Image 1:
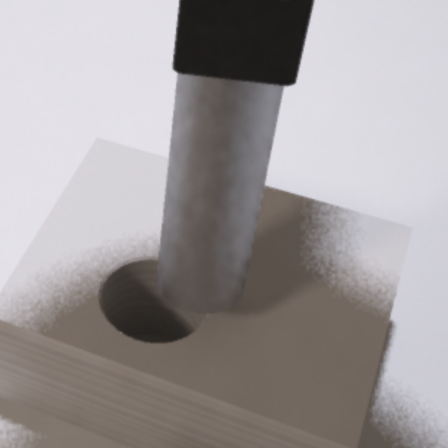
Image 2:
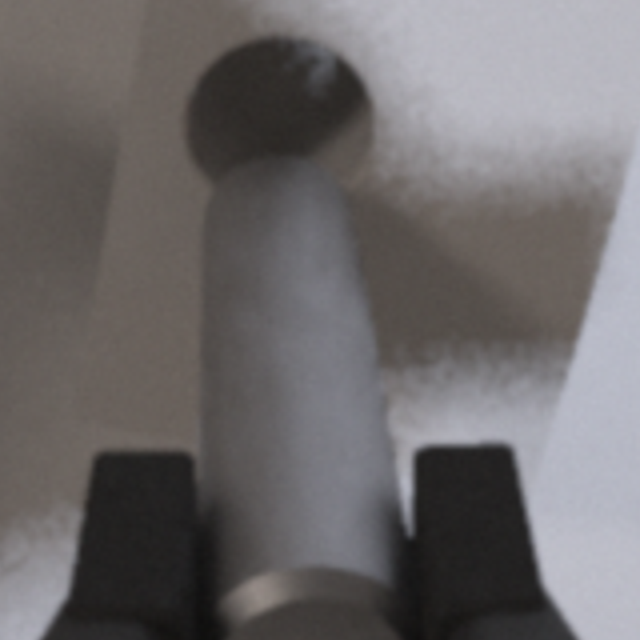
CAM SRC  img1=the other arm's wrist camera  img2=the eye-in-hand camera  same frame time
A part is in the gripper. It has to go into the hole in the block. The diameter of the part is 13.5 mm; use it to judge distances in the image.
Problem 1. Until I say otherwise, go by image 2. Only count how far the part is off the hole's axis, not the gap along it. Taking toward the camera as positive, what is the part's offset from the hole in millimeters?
-6.8 mm
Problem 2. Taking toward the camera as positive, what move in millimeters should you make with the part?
6.8 mm
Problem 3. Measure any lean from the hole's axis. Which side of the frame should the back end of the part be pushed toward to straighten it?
Left
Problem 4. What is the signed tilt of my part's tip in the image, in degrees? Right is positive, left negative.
-2°
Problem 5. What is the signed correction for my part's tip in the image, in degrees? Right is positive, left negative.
2°
